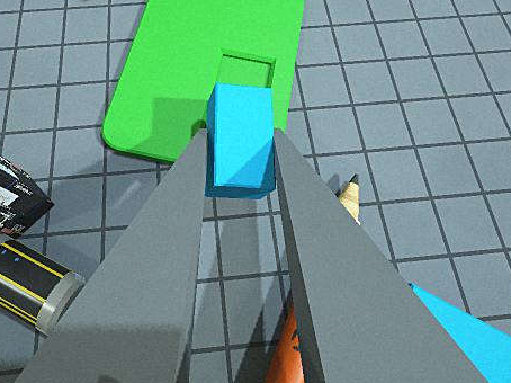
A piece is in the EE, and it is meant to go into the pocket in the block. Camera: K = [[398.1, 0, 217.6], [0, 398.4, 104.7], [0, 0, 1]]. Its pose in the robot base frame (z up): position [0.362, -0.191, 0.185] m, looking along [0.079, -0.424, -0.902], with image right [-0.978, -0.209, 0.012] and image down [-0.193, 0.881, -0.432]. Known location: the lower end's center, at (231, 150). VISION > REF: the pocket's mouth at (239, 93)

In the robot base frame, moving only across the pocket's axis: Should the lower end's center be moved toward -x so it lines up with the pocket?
No
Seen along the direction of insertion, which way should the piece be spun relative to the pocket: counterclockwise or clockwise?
It should be spun clockwise.
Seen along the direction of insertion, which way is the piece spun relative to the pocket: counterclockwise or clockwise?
It's spun counterclockwise.
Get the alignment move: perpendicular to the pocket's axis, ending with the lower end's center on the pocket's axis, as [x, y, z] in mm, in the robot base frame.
[2.4, -33.9, 0.0]
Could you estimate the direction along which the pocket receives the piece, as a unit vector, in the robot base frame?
[0.00, 0.00, -1.00]
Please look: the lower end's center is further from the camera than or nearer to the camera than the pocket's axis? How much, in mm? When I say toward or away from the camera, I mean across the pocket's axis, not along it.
34.0 mm nearer
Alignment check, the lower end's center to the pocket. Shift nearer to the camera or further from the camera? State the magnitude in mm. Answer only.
34.0 mm further
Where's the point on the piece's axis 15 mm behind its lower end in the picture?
(239, 139)
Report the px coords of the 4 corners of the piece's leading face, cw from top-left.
(208, 106), (255, 110), (257, 197), (205, 195)
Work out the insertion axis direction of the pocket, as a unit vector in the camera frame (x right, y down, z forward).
[-0.01, 0.43, 0.90]
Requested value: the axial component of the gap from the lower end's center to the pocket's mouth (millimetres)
9.8
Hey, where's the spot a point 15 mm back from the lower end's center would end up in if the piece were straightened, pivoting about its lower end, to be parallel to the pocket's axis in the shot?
(233, 138)
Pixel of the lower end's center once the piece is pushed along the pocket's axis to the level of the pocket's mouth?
(231, 157)
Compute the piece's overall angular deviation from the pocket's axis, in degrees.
10.3
